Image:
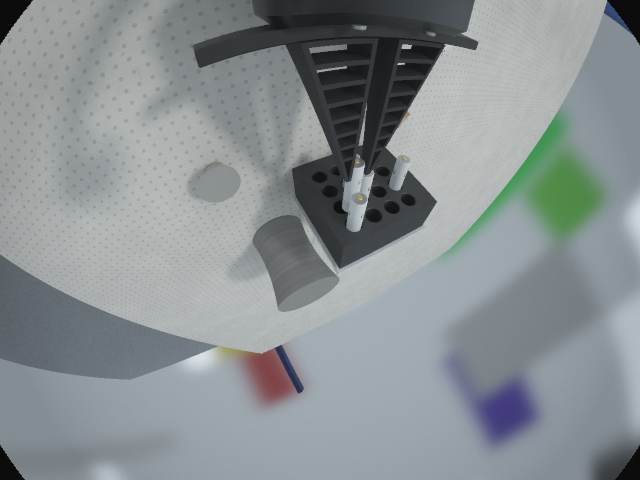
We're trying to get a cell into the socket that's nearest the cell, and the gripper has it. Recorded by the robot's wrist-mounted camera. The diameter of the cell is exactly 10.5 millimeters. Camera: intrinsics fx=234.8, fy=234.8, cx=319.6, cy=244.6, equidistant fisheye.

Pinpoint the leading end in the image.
(349, 207)

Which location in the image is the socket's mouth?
(341, 206)

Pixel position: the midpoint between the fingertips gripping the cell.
(355, 175)

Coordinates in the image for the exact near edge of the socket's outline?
(340, 213)

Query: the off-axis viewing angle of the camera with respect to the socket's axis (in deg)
37.5

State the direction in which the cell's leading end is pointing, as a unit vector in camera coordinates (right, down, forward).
[0.01, 0.47, 0.88]

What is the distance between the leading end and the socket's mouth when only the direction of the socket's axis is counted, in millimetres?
1.5

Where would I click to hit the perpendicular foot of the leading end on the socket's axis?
(341, 205)

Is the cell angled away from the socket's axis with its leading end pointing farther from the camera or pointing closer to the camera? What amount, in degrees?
0.0°
